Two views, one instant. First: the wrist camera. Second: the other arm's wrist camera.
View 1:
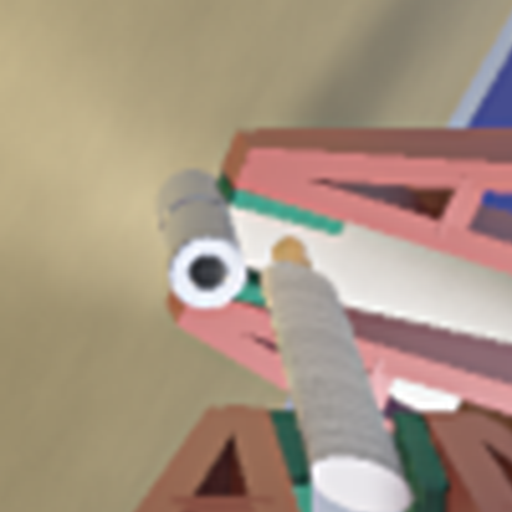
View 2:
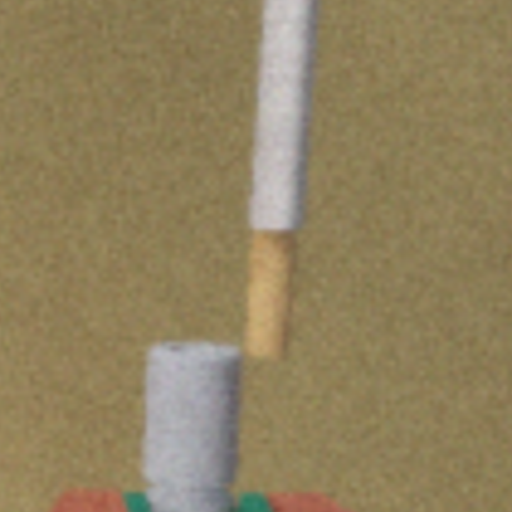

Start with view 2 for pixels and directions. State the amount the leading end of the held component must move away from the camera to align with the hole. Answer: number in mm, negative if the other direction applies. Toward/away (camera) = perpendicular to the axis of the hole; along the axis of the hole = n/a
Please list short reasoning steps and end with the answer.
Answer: View 2: tip at [268, 355], hole at [195, 349]
View 1: tip at [288, 252], hole at [207, 272]
Let g be the gap along the axis, d the offset away from view 2's camera, and s the offset to the right in view 2
s ≈ 6.1 mm
In view 2 it looks -0.3 mm out along the axis: 0.99 g + 0.13 d = -0.3
In view 1 it looks 8.6 mm across the axis (right is positive): -0.73 d + 0.68 s = 8.6
Solving: g = 0.5 mm, d = -6.1 mm
=> +6.1

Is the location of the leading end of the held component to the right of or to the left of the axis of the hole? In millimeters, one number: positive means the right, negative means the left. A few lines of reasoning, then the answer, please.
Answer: Tip at [268, 355], hole at [195, 349]
Gap along the axis ≈ 0.5 mm
Pushed straight in, it lands at [267, 360]
Its miss has a component of 72.8 px to the right
Scale that way ≈ 12.02 px/mm
Offset = 72.8 / 12.02 = 6.1 mm
=> +6.1
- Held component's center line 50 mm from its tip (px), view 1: [348, 444]
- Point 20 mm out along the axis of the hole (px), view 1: [225, 346]
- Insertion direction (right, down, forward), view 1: [0.01, -0.40, 0.92]
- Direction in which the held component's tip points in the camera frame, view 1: [0.04, -0.36, 0.93]
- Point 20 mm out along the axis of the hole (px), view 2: [204, 112]
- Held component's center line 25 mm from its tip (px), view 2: [288, 45]
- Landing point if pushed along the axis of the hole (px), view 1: [288, 250]
